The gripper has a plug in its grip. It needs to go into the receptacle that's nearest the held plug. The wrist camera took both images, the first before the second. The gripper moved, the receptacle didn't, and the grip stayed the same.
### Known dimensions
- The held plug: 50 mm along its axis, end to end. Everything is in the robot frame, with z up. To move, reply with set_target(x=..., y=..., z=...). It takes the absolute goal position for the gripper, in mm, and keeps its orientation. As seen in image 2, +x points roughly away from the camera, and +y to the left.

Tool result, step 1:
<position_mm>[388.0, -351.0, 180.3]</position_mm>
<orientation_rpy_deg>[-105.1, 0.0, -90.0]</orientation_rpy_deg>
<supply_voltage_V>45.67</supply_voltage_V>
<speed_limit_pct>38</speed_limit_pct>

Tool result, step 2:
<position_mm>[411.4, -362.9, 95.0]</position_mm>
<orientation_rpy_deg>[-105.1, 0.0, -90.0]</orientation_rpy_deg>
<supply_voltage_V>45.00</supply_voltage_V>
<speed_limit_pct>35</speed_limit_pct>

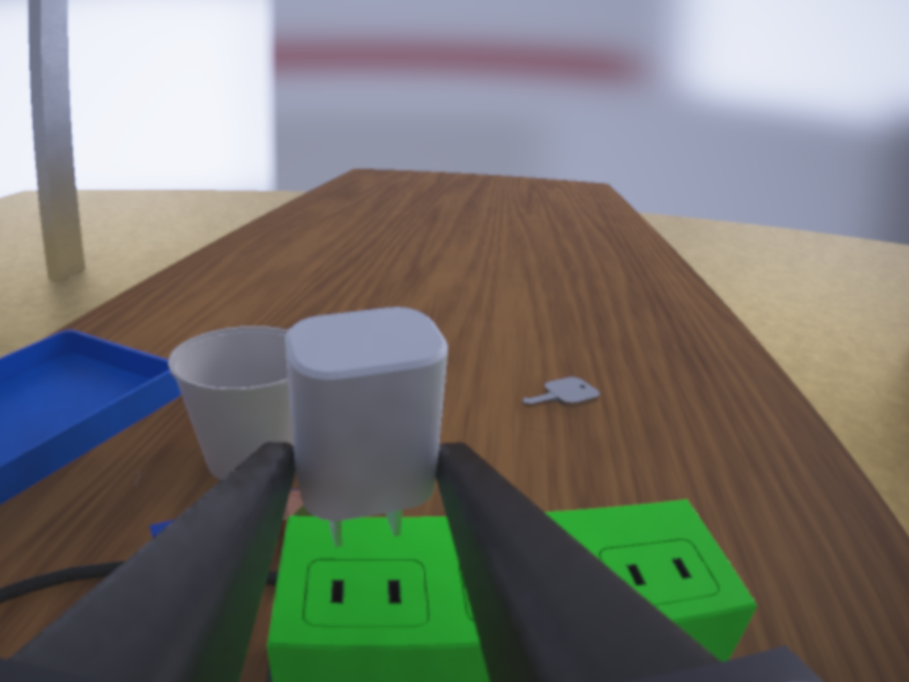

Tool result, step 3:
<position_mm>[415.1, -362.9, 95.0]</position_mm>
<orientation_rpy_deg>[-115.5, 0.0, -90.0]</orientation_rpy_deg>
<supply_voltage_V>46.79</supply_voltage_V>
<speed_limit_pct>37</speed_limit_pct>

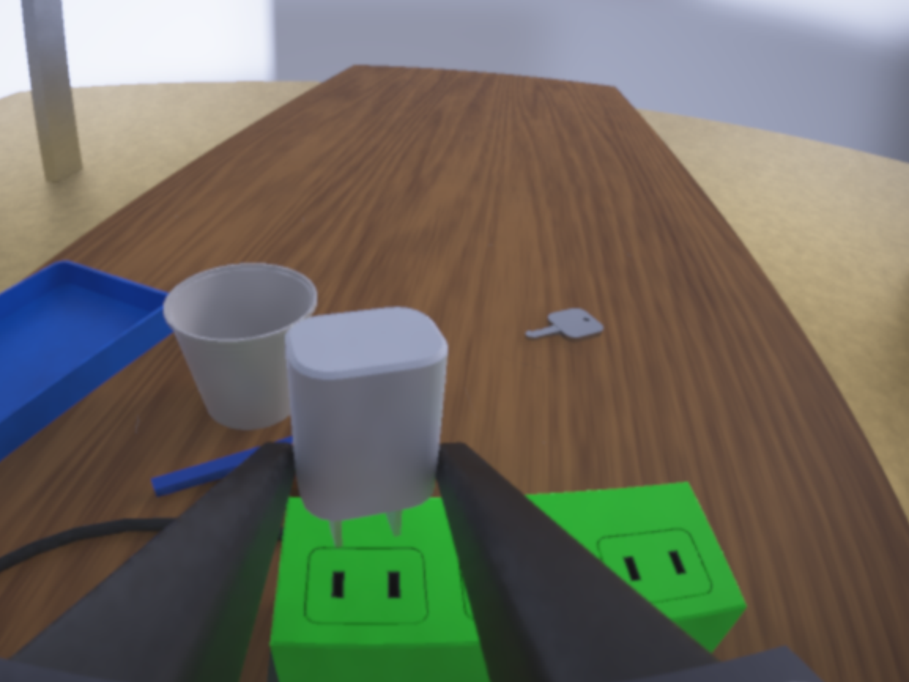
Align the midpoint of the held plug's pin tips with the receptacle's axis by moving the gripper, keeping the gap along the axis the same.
set_target(x=411.1, y=-363.2, z=95.0)
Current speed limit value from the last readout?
37%
